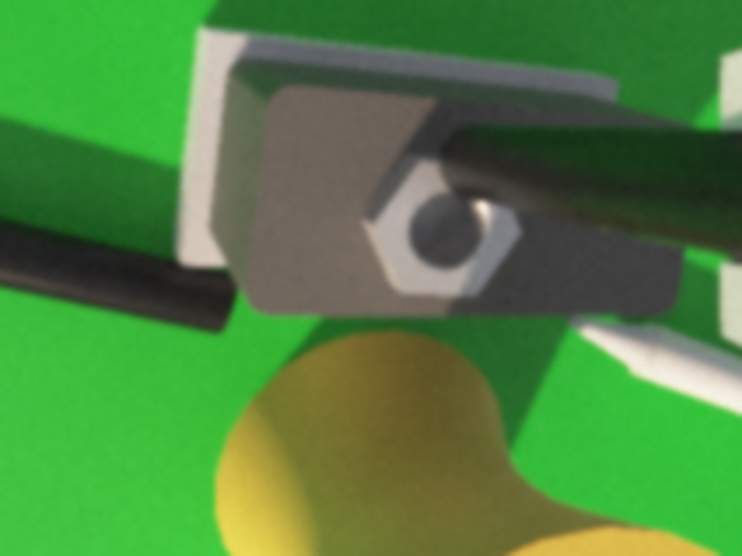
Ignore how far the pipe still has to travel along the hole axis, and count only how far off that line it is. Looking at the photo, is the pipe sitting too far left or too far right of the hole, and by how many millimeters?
Too far right, 4.0 mm
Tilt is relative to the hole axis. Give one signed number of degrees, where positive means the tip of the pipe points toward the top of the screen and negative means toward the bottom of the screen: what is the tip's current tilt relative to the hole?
-8
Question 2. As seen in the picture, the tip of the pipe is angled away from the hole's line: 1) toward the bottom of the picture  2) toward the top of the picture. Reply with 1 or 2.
1
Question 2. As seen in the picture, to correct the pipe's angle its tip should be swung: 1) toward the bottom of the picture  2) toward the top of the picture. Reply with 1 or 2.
2
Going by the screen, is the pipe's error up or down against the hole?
The error is up on the screen.
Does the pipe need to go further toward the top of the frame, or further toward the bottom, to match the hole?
Further toward the bottom
